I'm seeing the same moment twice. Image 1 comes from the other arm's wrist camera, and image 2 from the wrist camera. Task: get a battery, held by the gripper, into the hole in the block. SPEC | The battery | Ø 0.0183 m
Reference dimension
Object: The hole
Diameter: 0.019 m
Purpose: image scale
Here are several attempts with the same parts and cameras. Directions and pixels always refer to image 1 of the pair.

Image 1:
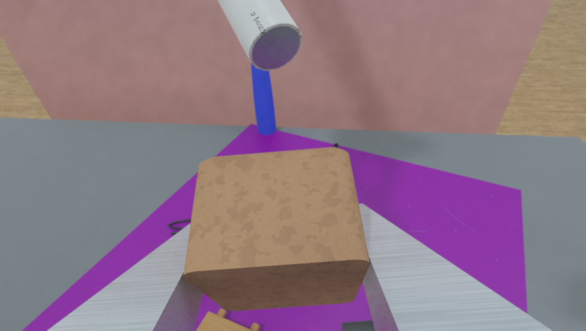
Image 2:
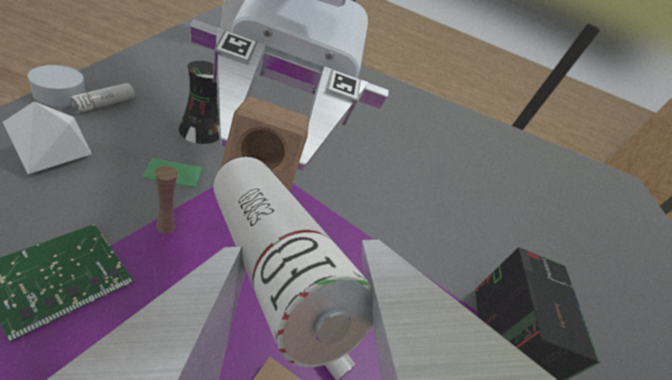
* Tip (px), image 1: (276, 49)

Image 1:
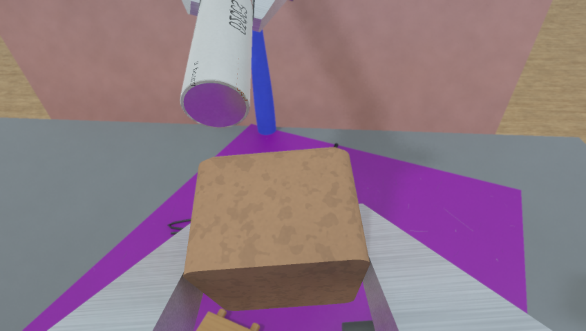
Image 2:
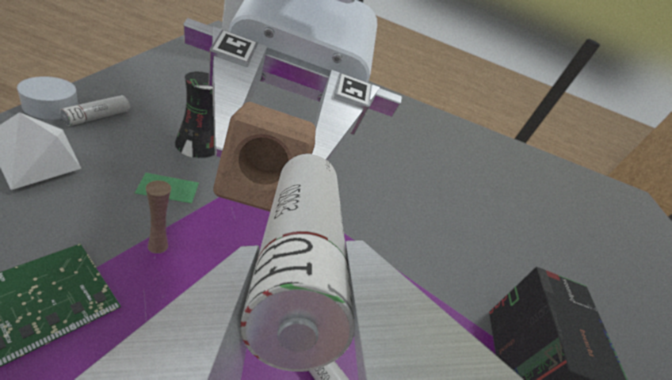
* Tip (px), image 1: (215, 106)

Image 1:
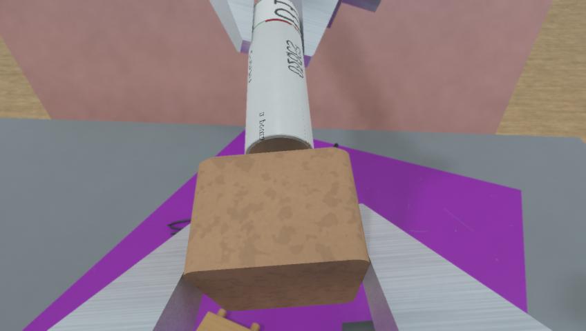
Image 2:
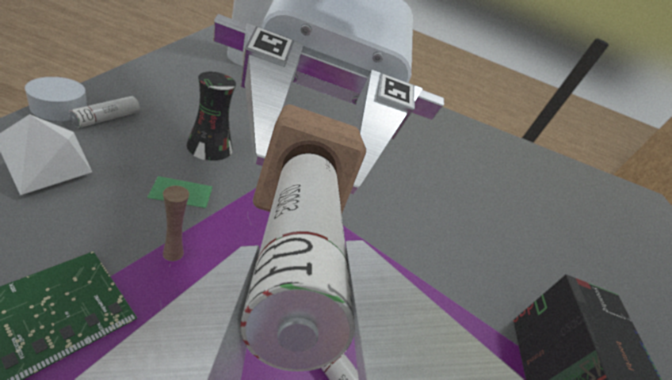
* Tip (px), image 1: (279, 157)
